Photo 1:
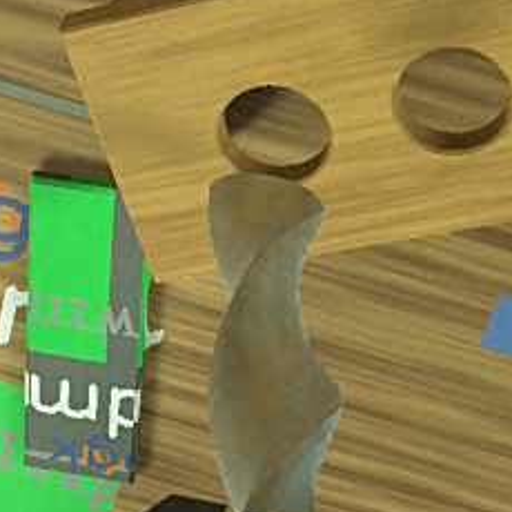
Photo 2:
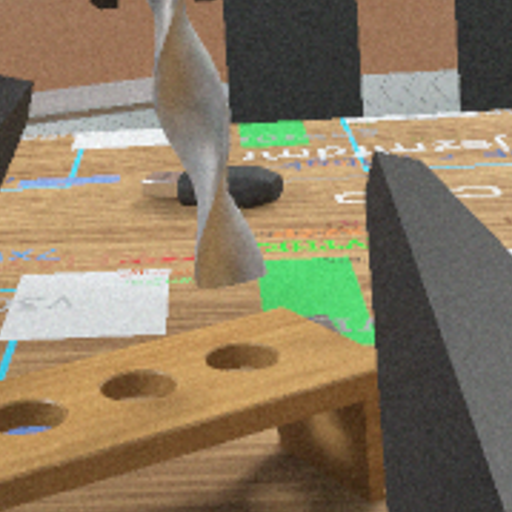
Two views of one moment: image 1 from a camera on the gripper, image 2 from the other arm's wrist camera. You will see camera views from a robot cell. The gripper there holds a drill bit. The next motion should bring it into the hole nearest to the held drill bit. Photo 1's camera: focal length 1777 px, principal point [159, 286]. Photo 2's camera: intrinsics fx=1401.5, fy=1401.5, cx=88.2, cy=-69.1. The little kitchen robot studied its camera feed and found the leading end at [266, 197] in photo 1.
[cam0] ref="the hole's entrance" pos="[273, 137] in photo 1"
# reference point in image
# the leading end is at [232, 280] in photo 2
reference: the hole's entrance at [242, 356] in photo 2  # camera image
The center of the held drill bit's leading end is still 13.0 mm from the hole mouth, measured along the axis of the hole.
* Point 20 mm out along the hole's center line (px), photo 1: [247, 238]
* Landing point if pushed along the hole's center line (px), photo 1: [282, 133]
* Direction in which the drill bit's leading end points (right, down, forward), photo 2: [0.23, 0.97, 0.07]
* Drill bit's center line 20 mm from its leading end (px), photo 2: [204, 161]
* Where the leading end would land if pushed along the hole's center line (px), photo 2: [237, 358]
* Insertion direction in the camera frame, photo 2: [0.07, 0.99, 0.07]
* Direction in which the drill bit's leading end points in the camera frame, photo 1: [0.02, -0.59, 0.81]
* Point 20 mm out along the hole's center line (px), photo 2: [234, 236]

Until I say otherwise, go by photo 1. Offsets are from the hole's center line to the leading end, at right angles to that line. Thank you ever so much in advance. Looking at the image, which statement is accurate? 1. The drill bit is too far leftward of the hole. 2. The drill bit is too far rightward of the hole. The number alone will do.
2

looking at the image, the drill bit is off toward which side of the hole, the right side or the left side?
the right side
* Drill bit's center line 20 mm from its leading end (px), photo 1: [271, 318]

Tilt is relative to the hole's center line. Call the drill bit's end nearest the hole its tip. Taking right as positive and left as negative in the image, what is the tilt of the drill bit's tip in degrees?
-9°

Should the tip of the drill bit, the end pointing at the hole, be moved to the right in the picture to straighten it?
Yes

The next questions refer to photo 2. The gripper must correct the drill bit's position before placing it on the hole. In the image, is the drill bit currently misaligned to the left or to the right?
To the left

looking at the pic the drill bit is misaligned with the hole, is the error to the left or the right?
to the left

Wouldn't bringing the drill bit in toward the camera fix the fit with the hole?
No
